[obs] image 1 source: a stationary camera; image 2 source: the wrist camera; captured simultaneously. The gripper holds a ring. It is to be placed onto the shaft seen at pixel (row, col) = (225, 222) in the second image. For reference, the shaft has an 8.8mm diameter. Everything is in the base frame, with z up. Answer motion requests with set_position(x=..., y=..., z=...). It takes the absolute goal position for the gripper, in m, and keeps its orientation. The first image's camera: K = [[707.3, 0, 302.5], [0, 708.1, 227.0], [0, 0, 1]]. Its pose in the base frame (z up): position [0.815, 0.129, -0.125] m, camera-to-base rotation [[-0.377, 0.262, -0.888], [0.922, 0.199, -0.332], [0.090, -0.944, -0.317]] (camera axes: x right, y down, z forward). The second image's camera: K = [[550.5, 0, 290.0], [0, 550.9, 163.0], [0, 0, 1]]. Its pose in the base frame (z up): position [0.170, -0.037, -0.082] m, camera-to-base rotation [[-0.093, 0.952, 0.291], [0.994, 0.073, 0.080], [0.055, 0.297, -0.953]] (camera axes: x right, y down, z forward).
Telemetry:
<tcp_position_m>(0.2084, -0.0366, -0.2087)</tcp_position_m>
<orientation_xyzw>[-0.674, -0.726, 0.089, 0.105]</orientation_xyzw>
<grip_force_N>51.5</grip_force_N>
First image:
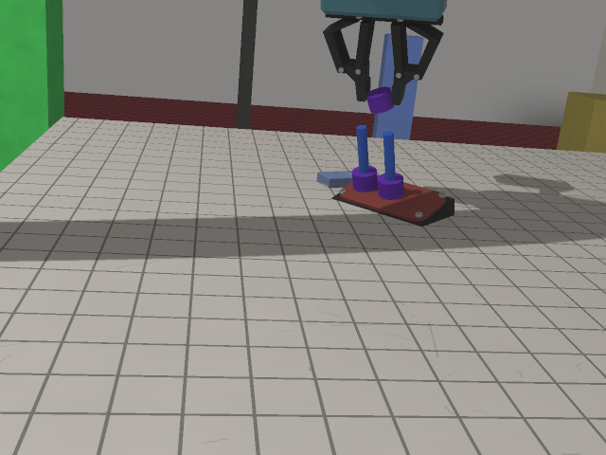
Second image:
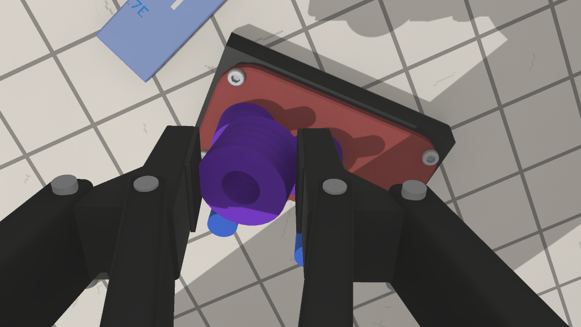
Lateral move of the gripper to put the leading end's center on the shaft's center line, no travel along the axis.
set_position(x=0.2368, y=-0.0463, z=-0.2180)
